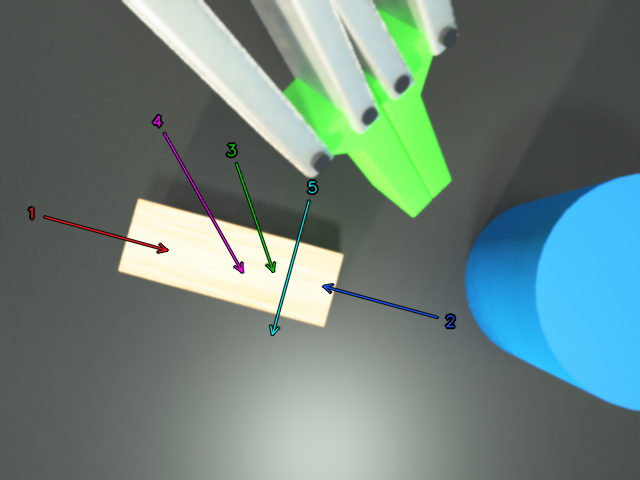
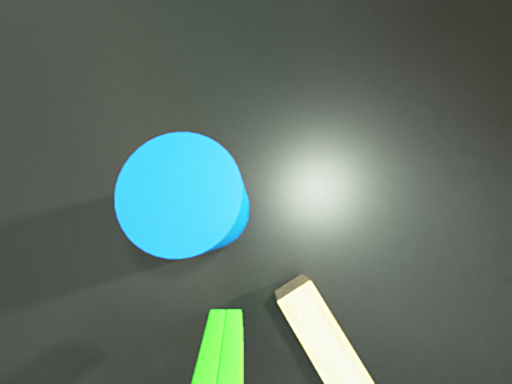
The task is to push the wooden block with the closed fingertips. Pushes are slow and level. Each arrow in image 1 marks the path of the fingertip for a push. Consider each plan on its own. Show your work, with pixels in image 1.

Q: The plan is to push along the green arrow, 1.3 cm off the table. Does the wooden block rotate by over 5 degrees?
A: Center of mass: (236, 262)
Path: (236, 163) to (273, 271)
Looking along the push, its line passes 1.2 cm left of the center of mass.
Pushing on the left turns it clockwise.
Answer: Yes

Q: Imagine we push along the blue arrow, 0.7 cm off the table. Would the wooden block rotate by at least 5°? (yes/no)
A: Center of mass: (236, 262)
Path: (437, 317) to (323, 286)
The line of the push goes through the center of mass.
That leaves almost no lever to turn it.
Answer: no

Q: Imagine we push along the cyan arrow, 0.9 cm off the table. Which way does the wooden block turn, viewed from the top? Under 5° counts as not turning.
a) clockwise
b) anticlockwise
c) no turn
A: Center of mass: (236, 262)
Path: (309, 200) to (272, 334)
Looking along the push, its line passes 1.9 cm left of the center of mass.
Pushing on the left turns it clockwise.
Answer: a
